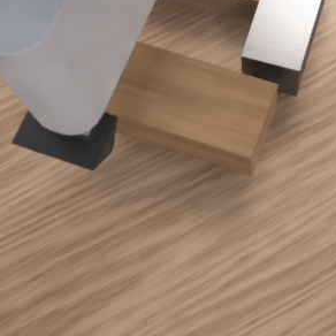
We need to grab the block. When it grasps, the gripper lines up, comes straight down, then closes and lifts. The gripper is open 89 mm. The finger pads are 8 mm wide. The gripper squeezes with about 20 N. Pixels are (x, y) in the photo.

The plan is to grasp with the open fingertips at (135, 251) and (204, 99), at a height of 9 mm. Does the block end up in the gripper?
No.
